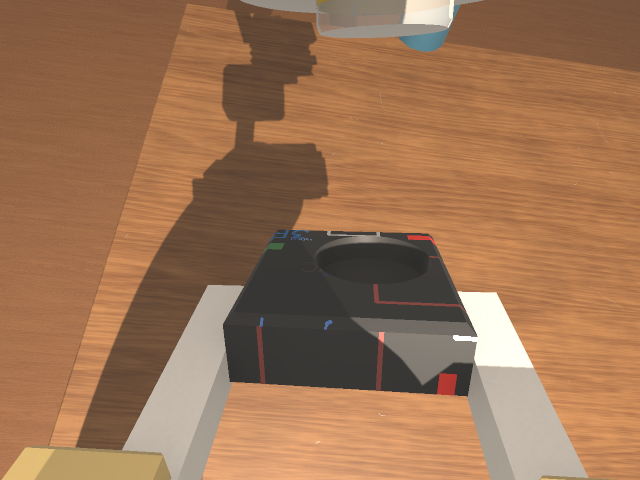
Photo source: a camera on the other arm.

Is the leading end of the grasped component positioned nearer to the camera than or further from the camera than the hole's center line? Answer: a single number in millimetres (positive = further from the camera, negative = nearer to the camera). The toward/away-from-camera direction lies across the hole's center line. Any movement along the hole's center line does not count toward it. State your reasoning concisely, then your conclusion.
Tip at (382, 32), hole at (371, 256)
Gap along the axis ≈ 51.3 mm
Pushed straight in, it lands at (372, 266)
Its miss has a component of 9.2 px nearer to the camera
Scale that way ≈ 1.67 px/mm
Offset = 9.2 / 1.67 = 5.5 mm
Answer: -5.5
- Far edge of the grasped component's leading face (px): (382, 37)
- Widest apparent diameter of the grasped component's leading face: 128 px
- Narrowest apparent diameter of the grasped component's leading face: 13 px
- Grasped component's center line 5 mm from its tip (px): (383, 2)
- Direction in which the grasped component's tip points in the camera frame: [0.03, 0.93, 0.38]
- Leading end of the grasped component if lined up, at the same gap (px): (381, 34)
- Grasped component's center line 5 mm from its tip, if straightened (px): (384, 2)
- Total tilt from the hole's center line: 1°
